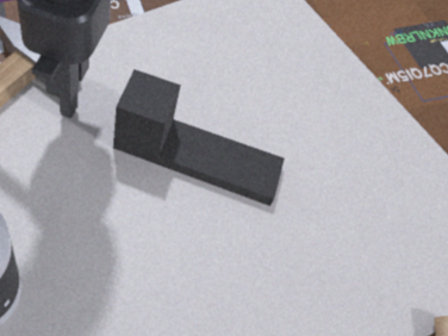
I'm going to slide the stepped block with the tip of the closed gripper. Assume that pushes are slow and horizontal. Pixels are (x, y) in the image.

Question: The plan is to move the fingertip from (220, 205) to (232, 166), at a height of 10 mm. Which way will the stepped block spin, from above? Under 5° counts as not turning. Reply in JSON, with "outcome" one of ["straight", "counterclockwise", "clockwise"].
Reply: {"outcome": "counterclockwise"}

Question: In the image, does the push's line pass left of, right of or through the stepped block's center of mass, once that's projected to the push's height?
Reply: Right of it

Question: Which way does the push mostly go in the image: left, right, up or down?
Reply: up
